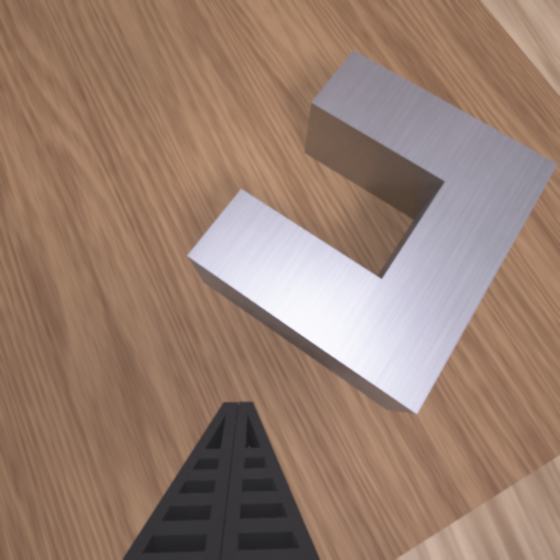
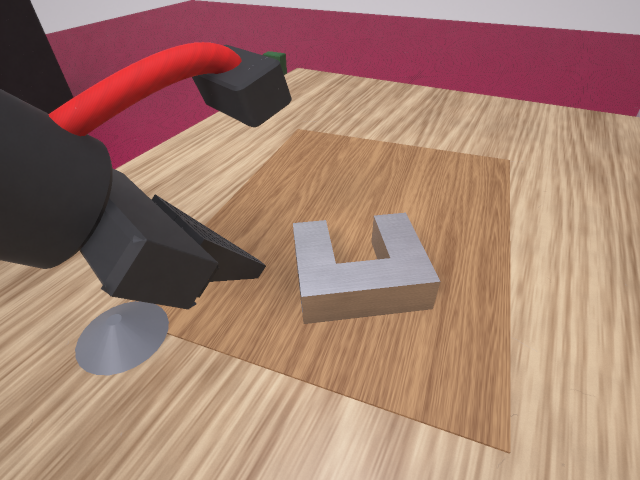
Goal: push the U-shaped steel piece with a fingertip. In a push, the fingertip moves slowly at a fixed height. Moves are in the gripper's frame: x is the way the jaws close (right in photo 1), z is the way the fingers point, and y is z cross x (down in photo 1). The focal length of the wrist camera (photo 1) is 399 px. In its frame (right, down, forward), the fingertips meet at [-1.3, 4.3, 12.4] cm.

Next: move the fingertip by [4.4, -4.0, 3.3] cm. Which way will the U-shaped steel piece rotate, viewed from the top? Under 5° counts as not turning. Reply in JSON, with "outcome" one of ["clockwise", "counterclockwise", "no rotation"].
{"outcome": "no rotation"}

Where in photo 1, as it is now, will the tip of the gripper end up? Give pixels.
[365, 257]

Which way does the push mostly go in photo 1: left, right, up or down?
up

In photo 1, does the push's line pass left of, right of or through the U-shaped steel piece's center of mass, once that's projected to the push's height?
Through it

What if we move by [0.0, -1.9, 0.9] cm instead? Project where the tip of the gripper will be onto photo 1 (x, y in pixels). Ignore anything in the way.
[238, 348]
